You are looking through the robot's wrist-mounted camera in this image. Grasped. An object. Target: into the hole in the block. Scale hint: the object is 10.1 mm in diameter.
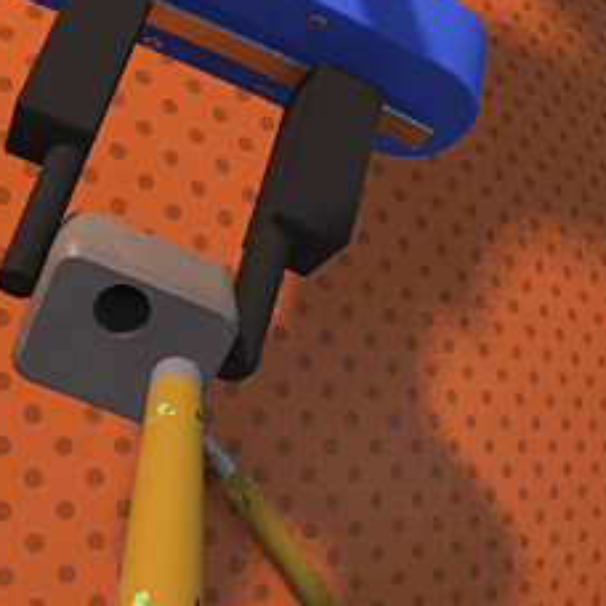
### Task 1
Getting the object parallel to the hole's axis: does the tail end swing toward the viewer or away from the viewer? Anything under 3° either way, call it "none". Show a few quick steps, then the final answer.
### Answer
If it were straight, the object would be seen about 28° from end-on
It's seen about 19° from end-on
Its tail end leans 28 - 19 = 9° toward the viewer, so its leading end points away from the viewer
Final answer: away
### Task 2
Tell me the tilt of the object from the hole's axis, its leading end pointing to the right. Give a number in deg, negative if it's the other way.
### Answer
2
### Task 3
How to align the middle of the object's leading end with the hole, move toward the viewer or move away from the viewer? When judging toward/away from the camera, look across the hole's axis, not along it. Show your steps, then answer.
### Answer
Leading end at (176,380), hole at (122,311)
Gap along the axis ≈ 16.9 mm
Pushed straight in, it lands at (176,342)
Its miss has a component of 28.7 px away from the viewer
Scale that way ≈ 4.3 px/mm
Offset = 28.7 / 4.3 = 6.7 mm
Final answer: toward
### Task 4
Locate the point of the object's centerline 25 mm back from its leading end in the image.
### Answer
(173,427)
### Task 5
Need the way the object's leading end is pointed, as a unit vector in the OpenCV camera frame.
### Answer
[0.06, -0.39, 0.92]
